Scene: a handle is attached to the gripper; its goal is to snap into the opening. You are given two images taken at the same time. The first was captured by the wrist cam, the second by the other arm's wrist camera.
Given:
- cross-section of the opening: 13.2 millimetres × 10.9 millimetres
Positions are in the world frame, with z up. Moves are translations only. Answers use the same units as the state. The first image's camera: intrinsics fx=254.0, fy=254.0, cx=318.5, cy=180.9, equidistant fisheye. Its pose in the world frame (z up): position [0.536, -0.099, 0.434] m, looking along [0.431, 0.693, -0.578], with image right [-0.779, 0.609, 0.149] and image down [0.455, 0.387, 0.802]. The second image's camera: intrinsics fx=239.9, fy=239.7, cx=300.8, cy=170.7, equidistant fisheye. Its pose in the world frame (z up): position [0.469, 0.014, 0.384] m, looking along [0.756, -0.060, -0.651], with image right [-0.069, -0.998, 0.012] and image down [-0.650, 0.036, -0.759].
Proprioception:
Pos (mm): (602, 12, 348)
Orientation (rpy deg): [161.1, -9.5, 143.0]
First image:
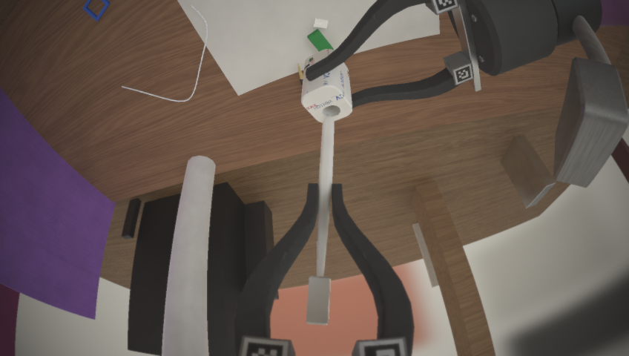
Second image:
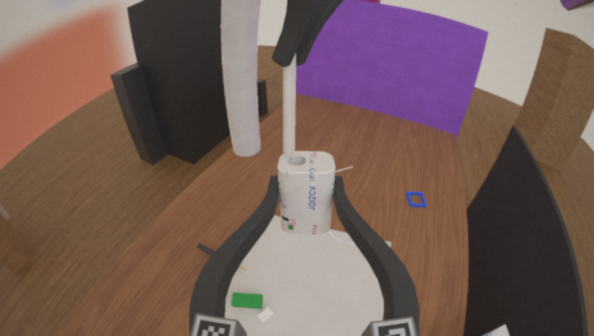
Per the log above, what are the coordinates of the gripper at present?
(602, 12, 348)
